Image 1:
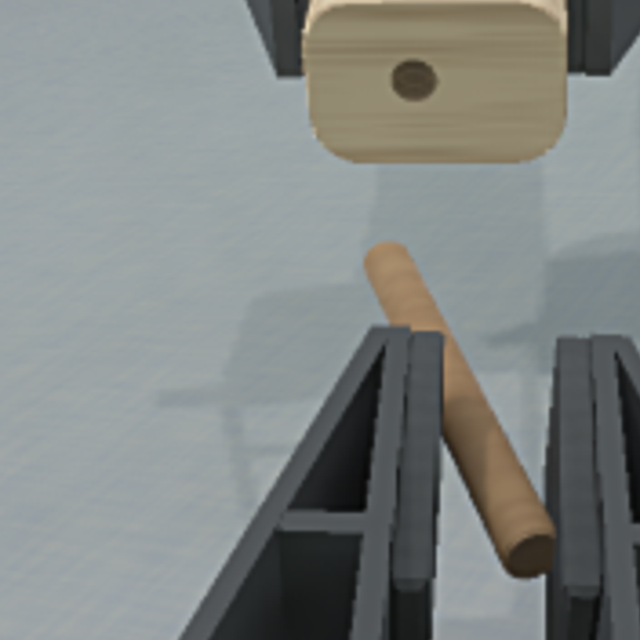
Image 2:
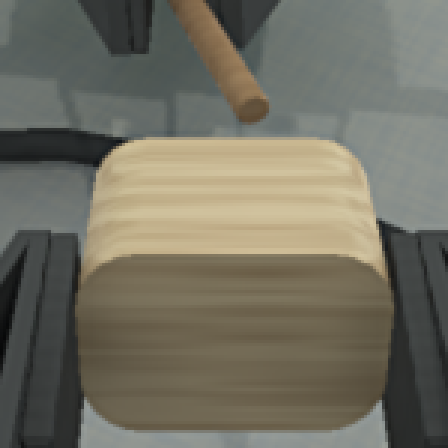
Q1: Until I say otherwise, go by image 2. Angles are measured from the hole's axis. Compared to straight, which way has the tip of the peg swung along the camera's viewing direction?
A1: Away from the camera
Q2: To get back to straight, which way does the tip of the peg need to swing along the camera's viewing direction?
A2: Toward the camera
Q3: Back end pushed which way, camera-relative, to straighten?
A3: Away from the camera.
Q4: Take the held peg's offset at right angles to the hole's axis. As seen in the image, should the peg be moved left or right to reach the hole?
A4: Left
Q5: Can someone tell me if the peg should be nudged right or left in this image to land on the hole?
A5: It should be nudged left.
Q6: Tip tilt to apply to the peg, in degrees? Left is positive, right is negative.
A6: +17°
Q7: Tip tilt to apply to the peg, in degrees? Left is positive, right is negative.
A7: +17°
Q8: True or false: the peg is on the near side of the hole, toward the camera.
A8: False
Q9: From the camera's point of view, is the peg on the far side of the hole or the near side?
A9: The far side
